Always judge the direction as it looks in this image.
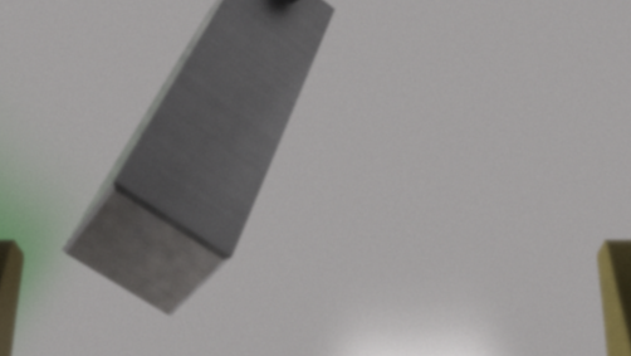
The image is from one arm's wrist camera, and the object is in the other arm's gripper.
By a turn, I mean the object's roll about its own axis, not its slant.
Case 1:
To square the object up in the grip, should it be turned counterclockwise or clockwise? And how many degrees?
counterclockwise, 3.6 degrees
